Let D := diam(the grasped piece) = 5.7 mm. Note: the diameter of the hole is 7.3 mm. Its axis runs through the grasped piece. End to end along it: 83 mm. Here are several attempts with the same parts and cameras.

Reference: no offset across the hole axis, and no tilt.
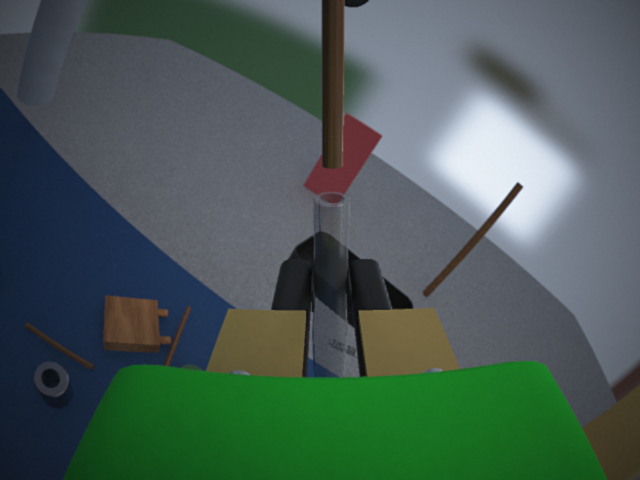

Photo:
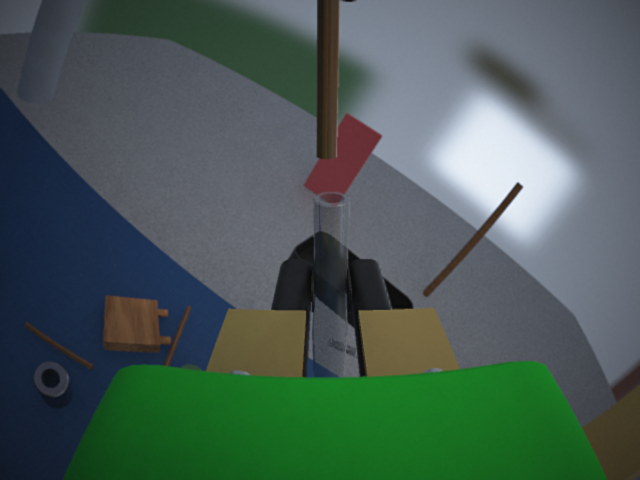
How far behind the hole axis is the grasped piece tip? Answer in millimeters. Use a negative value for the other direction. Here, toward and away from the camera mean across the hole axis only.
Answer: 1.2

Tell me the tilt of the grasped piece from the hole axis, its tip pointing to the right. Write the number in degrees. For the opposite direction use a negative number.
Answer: 0

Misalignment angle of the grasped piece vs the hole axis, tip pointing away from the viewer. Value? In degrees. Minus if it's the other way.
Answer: -1

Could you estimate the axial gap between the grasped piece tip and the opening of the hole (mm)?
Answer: 12.2 mm

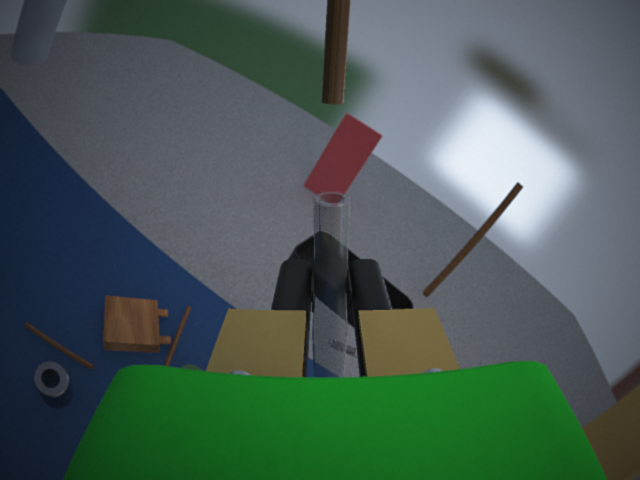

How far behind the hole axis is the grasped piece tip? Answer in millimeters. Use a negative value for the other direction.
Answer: -0.2

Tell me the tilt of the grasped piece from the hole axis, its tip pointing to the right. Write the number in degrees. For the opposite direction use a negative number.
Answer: -3

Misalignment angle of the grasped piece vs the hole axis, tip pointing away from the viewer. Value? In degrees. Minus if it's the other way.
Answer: 5

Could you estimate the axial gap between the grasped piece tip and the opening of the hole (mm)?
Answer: 27.7 mm

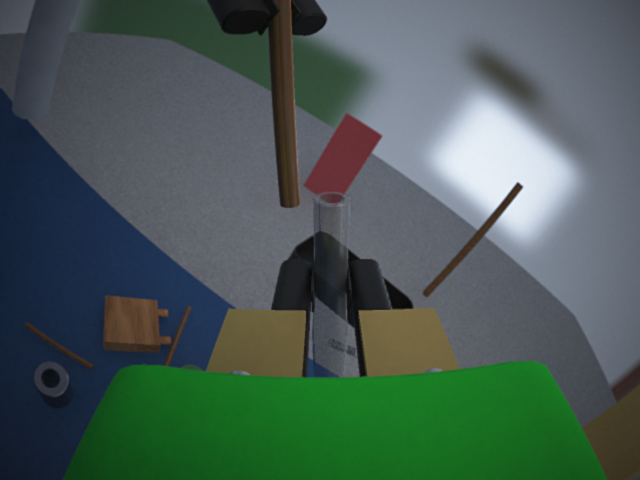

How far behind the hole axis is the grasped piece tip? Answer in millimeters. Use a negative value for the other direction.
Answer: -3.9

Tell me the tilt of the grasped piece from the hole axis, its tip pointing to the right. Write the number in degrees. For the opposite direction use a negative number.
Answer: 1

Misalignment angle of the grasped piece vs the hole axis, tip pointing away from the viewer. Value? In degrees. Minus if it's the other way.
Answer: 0

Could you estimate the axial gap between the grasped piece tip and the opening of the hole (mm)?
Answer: 0.2 mm

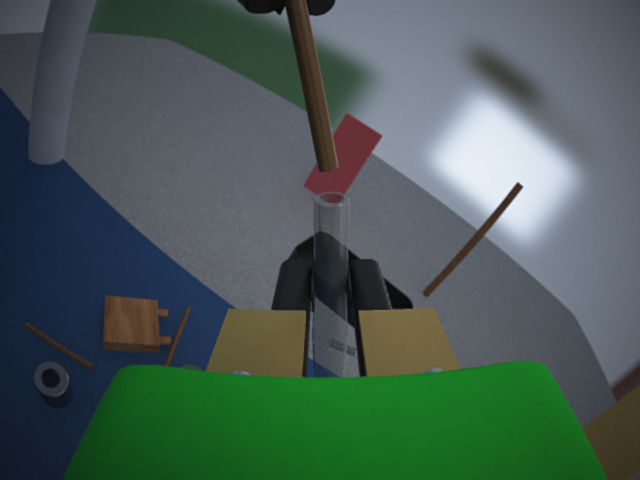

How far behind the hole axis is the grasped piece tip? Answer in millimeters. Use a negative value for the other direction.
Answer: 0.9

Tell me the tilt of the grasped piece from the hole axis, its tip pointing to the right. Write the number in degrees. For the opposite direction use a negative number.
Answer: 11

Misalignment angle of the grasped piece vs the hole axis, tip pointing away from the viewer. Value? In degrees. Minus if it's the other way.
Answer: -4

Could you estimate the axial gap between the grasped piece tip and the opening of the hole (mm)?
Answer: 8.6 mm

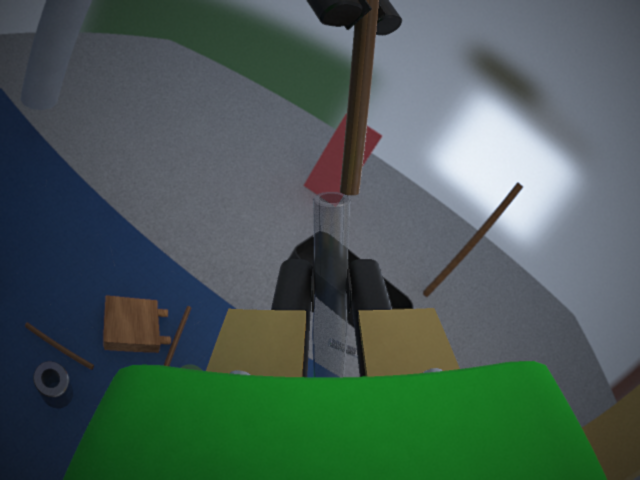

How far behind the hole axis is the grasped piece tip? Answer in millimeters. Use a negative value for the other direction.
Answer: 0.9

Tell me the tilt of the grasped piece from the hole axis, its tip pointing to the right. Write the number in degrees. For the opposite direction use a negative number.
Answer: -4

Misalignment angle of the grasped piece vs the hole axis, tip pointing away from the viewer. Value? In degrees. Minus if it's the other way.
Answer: 0

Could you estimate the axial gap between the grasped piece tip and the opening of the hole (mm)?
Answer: 1.8 mm

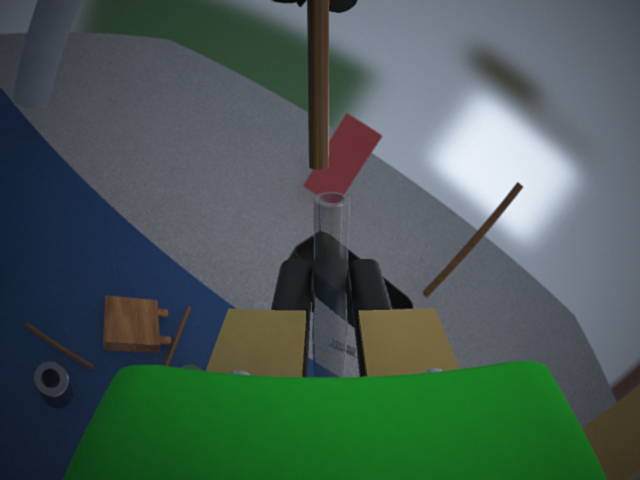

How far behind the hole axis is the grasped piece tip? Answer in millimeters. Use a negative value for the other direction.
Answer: 2.9

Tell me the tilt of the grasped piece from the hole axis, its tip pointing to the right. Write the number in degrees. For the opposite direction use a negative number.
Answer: 0

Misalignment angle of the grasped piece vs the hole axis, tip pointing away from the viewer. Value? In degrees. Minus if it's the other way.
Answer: 0

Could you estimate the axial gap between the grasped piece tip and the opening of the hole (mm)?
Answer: 8.7 mm

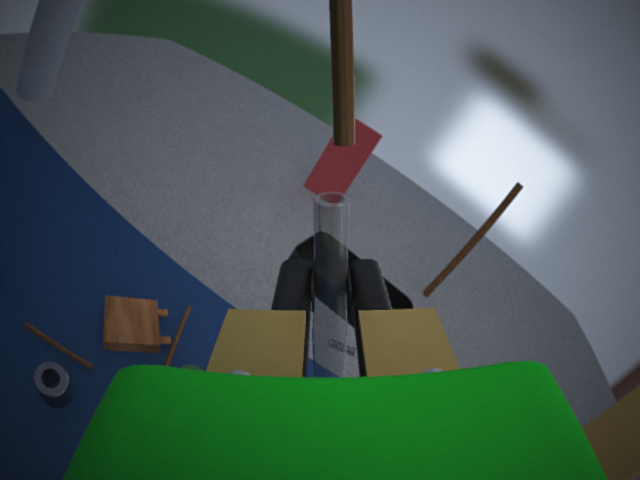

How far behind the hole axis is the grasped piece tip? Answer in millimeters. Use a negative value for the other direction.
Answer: -2.3

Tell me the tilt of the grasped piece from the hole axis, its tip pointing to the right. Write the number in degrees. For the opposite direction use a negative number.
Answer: 2

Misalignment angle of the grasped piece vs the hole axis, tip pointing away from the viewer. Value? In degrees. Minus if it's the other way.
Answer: -1

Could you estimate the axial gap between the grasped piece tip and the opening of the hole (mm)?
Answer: 16.7 mm
